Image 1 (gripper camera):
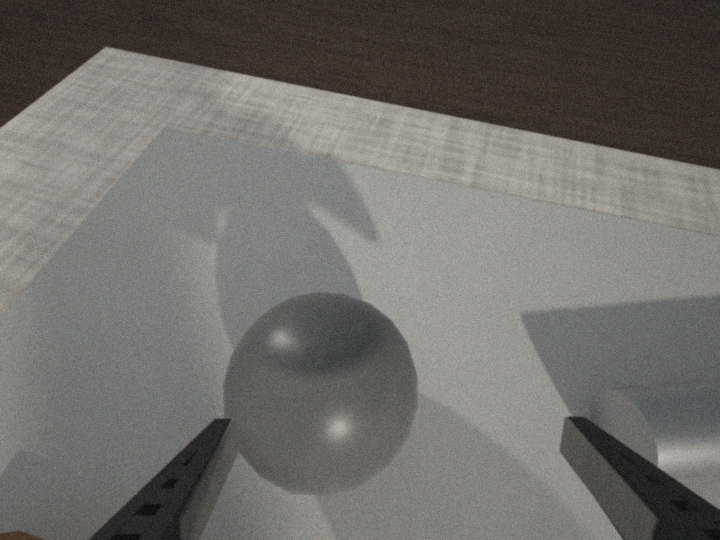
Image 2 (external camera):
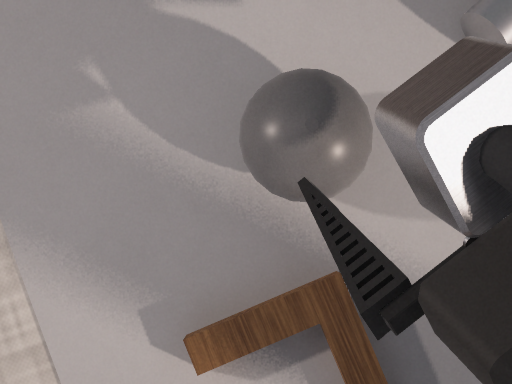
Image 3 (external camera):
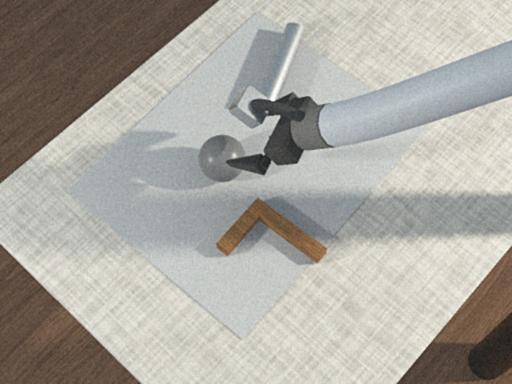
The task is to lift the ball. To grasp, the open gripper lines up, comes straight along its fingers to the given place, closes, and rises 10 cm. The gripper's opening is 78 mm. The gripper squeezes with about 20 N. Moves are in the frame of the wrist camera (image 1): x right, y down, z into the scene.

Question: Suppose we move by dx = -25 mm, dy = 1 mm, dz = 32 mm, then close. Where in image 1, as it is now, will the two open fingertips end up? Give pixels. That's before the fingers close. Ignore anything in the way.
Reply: [192, 393] and [429, 392]

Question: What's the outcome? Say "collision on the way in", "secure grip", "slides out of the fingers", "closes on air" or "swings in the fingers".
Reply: secure grip
